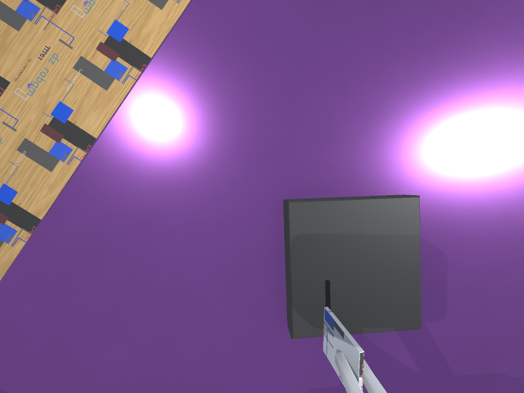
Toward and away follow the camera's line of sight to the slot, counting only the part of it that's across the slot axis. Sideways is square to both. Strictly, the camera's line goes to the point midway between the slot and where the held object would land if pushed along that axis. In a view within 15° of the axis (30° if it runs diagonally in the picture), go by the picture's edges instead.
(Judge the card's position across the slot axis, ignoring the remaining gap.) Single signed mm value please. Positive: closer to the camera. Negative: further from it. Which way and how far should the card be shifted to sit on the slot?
7.2

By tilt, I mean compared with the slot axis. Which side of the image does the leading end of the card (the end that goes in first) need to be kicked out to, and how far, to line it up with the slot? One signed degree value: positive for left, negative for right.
-4°

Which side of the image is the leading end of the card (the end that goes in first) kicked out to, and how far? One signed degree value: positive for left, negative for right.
4°

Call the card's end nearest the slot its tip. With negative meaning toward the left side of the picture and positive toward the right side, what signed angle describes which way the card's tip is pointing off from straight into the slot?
-4°

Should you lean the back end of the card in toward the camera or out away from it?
toward

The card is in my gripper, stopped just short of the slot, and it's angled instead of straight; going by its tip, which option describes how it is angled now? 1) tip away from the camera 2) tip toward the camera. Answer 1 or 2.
2

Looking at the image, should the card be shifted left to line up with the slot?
No

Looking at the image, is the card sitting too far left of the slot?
Yes
